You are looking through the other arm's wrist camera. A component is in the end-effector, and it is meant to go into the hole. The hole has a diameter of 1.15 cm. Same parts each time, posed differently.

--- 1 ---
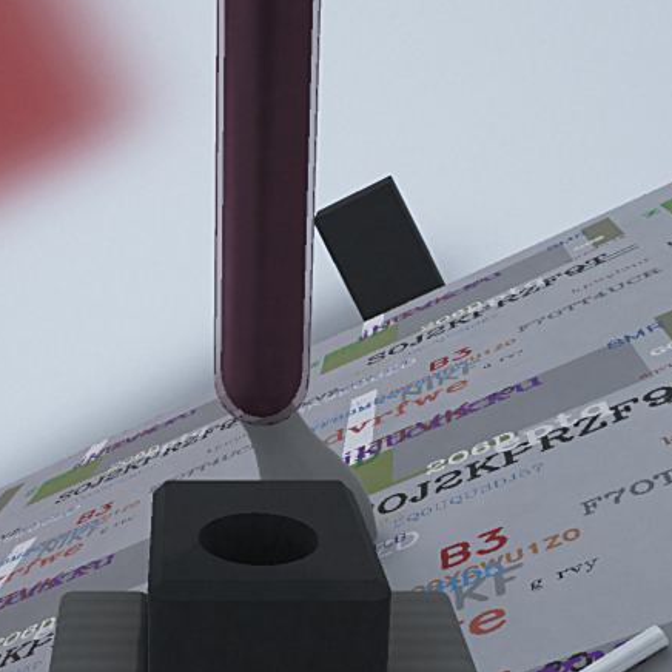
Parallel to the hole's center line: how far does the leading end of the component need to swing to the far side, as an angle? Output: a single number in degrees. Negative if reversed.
0

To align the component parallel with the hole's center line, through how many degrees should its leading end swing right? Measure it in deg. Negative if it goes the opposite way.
0

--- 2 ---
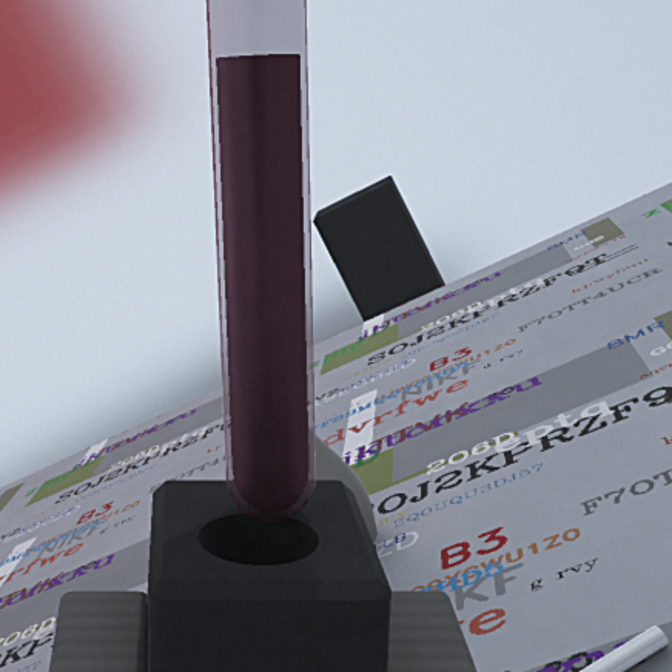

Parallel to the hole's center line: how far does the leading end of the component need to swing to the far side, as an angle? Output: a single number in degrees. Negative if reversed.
-1

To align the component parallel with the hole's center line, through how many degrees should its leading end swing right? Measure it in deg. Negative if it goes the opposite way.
-3

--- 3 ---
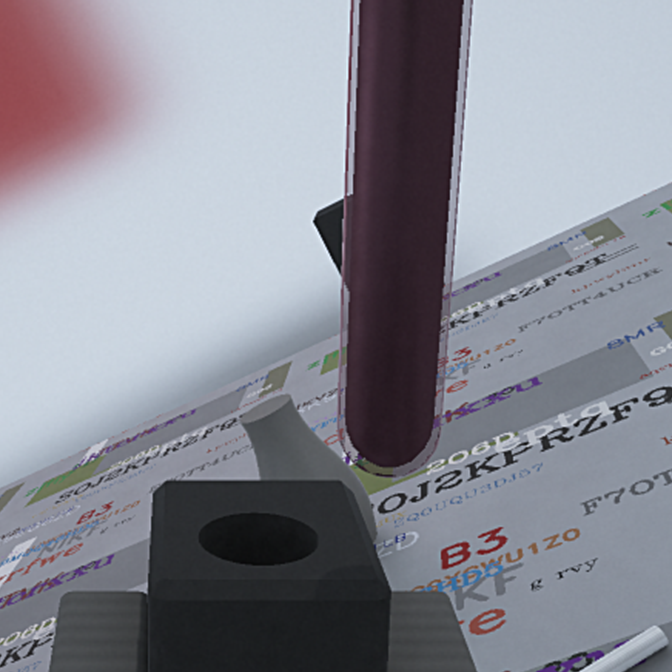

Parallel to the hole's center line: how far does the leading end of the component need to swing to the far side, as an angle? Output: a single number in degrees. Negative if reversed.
-9

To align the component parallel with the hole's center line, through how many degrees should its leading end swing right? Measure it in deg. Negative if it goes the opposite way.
0

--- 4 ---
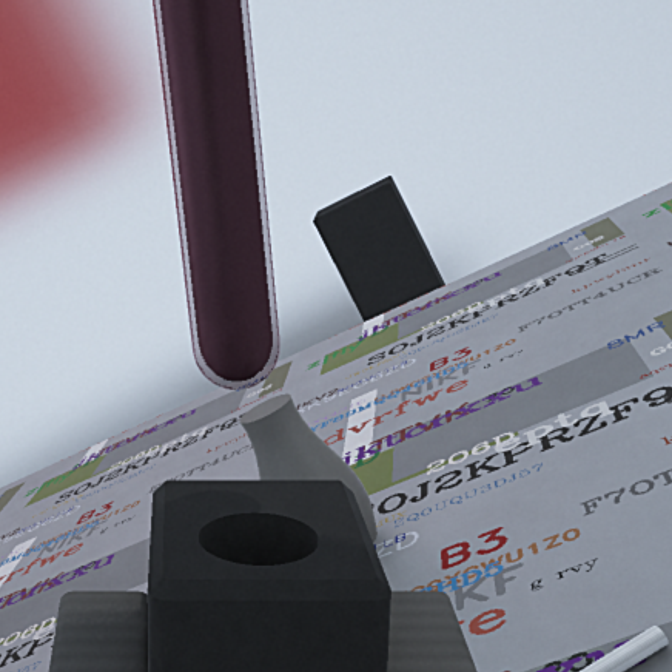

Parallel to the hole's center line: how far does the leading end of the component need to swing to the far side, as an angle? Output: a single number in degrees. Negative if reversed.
-2

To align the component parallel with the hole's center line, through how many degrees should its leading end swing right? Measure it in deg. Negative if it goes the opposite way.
-6

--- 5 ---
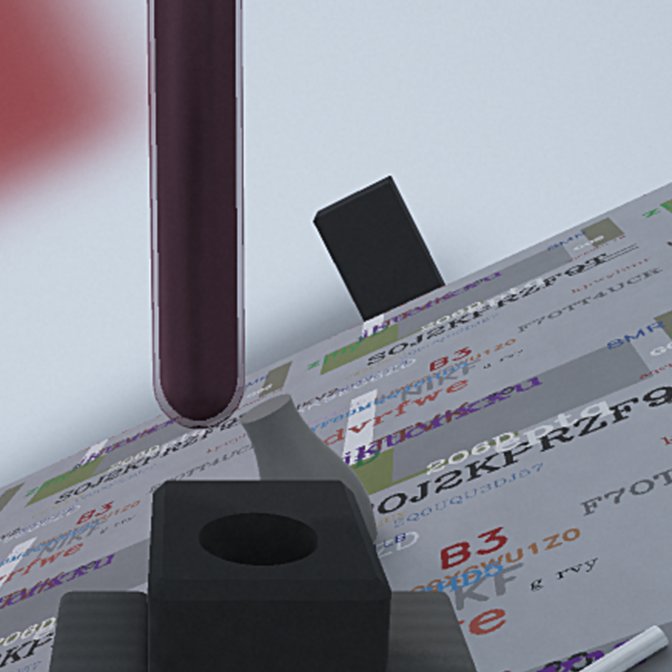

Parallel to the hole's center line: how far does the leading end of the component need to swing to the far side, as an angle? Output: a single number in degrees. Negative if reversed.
8

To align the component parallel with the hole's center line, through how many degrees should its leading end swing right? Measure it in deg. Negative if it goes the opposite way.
-1

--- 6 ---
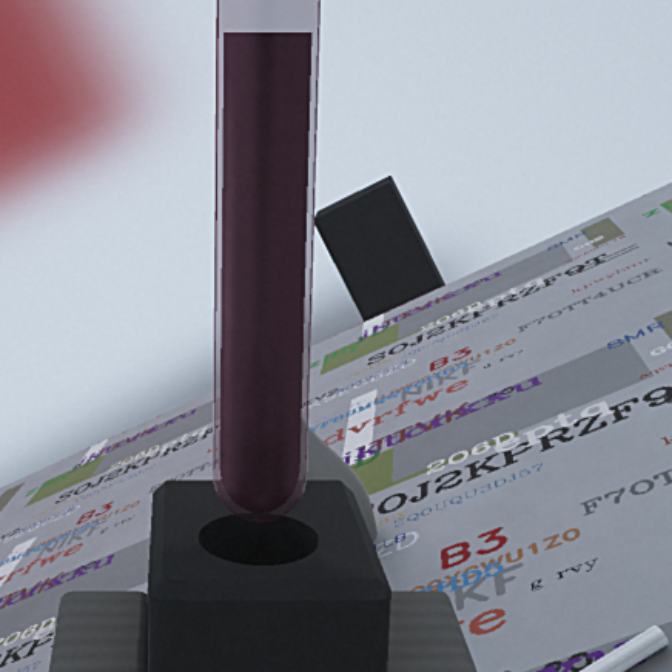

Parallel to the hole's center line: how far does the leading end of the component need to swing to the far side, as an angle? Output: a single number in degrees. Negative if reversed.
0

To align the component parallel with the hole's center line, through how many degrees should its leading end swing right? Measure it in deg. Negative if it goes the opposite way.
0

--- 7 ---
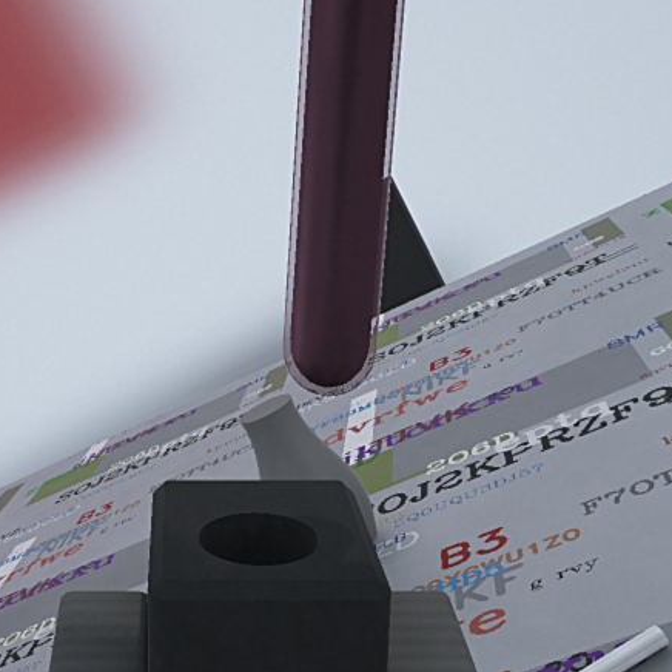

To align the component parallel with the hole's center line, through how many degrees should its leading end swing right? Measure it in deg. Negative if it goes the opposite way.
2

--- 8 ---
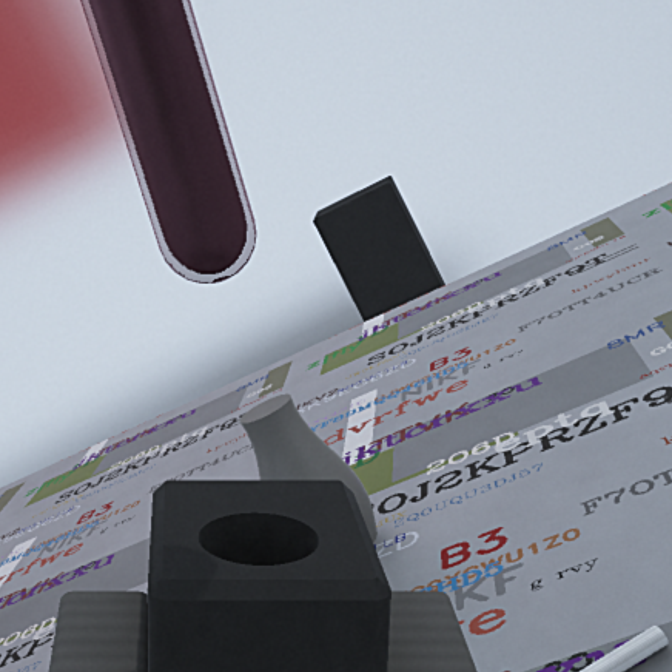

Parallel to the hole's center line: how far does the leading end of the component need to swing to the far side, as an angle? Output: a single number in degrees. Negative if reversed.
-2

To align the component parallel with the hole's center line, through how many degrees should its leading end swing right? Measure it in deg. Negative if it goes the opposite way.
-17
